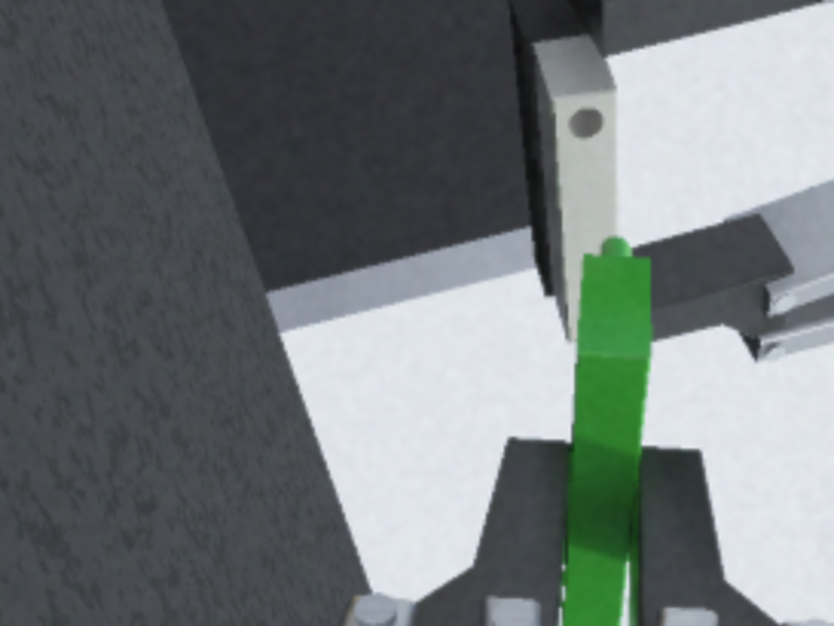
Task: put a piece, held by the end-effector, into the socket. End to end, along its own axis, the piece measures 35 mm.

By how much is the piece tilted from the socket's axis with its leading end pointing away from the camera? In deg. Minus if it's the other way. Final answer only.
18.0
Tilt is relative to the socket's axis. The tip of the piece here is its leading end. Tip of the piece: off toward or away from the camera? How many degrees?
Away, 18.0°
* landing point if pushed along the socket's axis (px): (582, 287)
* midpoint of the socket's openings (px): (589, 233)
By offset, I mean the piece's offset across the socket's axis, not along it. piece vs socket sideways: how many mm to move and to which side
3.7 mm, right
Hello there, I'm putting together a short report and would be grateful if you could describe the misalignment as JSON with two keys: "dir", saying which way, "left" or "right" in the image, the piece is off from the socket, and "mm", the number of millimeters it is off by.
{"dir": "left", "mm": 3.7}
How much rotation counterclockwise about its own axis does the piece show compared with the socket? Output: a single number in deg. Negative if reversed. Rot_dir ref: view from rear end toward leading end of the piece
-6.0
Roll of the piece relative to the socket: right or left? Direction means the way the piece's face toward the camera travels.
right
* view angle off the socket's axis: 45.3°
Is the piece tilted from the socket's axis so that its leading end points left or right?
right
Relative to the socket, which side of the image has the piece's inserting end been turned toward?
Right
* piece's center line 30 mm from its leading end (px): (601, 491)
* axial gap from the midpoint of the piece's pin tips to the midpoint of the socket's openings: 17.0 mm
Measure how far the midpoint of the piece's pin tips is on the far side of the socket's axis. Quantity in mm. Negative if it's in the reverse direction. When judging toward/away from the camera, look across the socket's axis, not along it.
11.3
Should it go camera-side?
Yes.
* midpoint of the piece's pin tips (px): (606, 365)
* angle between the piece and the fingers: 0.0°
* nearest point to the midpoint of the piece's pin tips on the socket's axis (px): (615, 313)
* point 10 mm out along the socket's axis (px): (604, 279)
